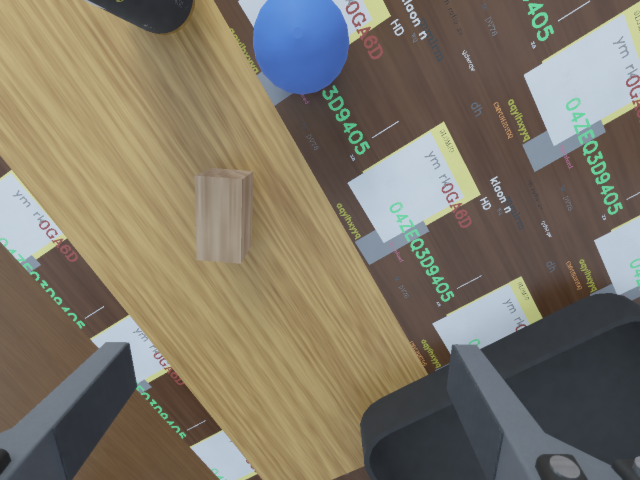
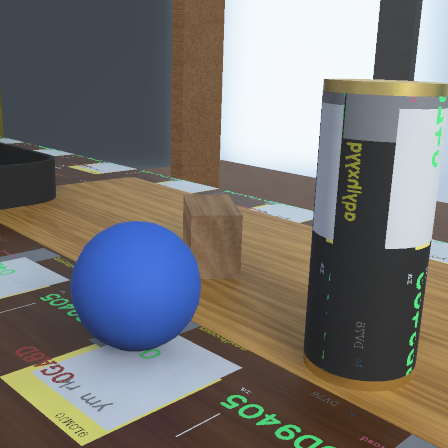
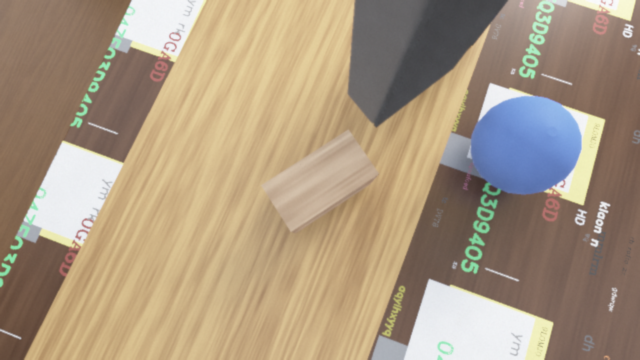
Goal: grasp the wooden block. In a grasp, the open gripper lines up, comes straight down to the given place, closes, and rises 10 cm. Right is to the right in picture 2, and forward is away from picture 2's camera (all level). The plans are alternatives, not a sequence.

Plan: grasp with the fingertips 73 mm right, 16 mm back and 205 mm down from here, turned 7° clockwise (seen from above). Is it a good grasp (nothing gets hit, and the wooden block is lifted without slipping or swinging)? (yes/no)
yes

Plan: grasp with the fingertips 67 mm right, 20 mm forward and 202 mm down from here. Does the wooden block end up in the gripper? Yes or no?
Yes

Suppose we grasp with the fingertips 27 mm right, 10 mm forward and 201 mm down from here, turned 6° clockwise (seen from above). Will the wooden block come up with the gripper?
No.
